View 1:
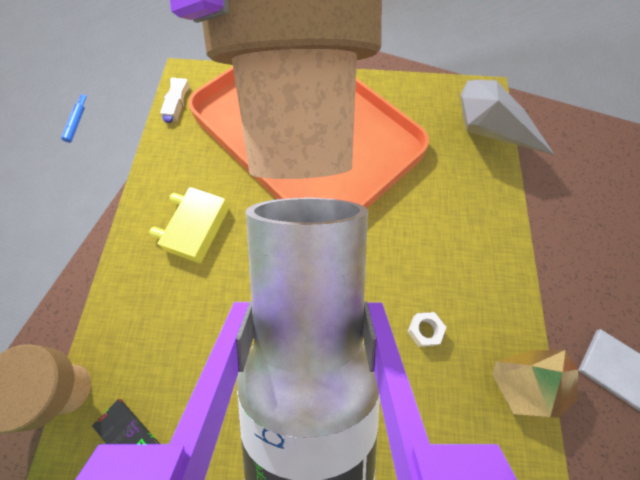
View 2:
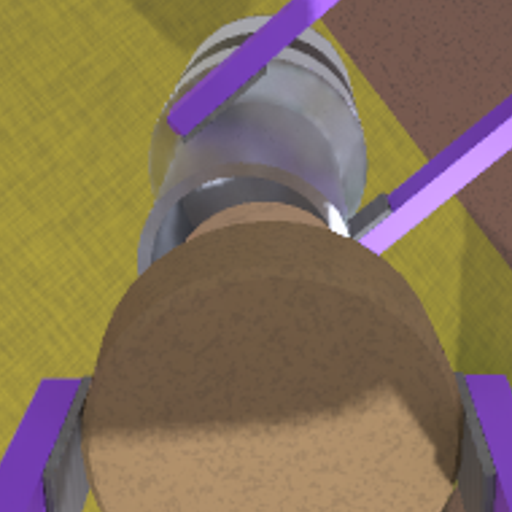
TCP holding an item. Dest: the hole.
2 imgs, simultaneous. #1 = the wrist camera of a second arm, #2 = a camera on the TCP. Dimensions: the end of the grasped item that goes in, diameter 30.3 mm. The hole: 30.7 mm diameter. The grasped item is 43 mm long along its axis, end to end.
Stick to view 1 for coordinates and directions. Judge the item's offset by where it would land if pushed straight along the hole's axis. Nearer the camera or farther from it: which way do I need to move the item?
Farther from it.
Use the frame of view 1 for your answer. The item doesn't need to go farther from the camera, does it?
Yes, it does.
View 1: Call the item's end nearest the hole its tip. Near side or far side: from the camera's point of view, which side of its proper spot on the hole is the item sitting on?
Near side
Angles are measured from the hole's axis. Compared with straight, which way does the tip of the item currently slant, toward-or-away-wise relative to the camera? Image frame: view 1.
Away from the camera
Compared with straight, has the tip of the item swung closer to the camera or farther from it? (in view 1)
farther
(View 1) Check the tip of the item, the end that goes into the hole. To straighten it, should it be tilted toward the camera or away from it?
Toward the camera
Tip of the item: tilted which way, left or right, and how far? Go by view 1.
2.4° to the right
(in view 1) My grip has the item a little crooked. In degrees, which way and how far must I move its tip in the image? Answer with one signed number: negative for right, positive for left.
2.4°
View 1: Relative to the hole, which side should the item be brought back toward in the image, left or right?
Right
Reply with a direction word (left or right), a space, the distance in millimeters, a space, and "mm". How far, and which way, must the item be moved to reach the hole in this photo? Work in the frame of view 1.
right 1.6 mm
